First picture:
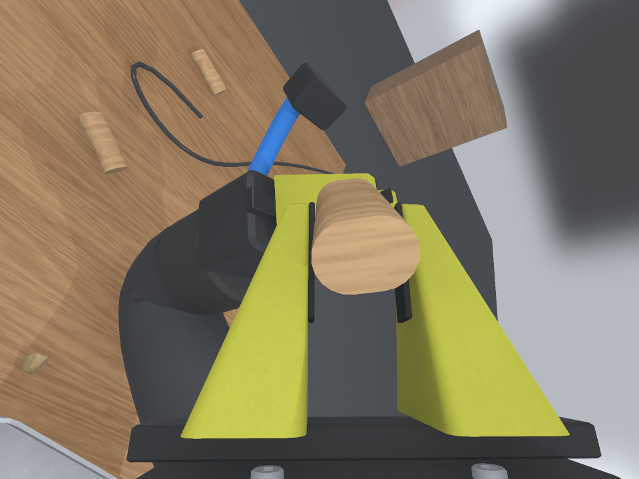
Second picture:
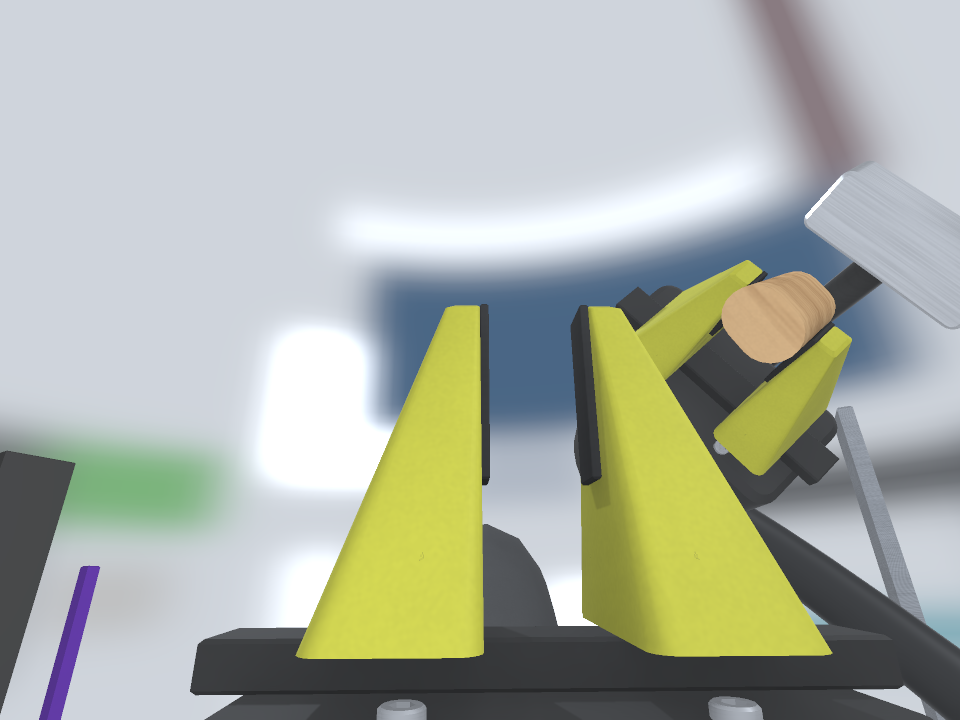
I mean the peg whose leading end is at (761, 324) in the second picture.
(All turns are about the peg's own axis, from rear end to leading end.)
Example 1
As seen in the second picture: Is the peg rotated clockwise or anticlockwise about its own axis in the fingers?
Clockwise
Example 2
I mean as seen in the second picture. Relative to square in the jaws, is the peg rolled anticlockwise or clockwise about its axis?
Clockwise
